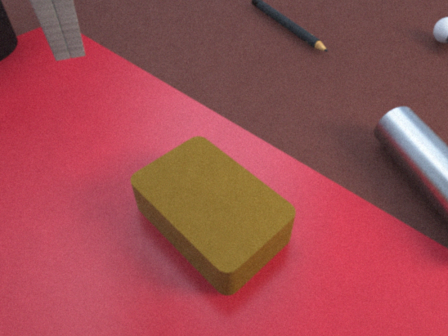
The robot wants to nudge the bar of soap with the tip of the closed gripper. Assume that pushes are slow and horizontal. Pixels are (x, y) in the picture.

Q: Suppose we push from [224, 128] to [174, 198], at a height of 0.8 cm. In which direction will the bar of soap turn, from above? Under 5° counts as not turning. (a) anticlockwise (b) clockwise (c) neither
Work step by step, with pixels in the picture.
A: In the picture, it goes mostly down.
The center of mass is at [211, 207]. Projected to the push's height, it's at [211, 212].
The push's line passes left of the center of mass.
Pushing down, left of the center of mass, turns it counterclockwise.
Answer: a
